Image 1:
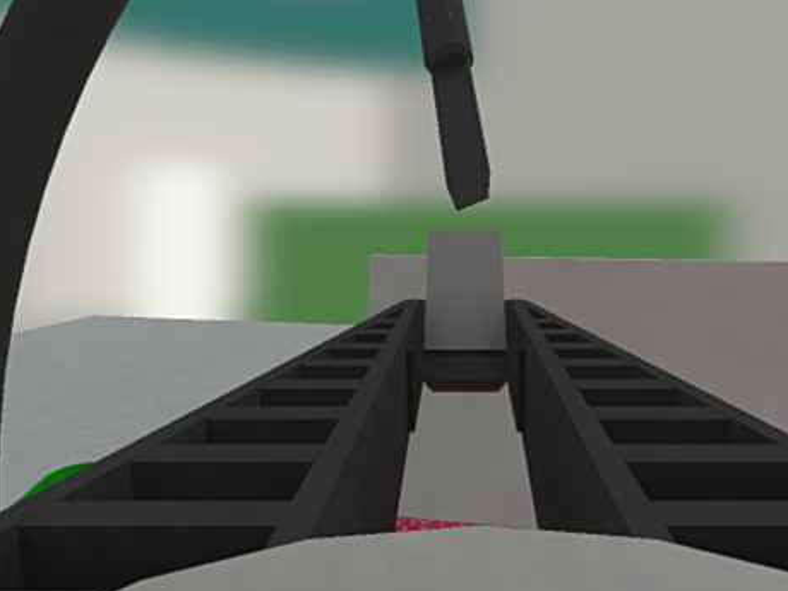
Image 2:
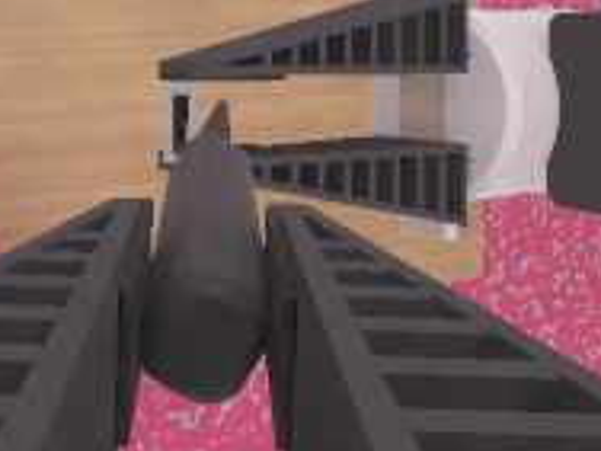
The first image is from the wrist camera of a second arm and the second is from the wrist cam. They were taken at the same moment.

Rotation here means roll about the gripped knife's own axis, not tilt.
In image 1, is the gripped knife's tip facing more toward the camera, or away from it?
Toward
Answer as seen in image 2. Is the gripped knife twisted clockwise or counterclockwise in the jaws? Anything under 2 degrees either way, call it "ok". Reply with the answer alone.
Clockwise
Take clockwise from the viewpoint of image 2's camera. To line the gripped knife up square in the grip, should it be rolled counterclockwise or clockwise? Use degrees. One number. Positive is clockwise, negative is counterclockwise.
-28.5
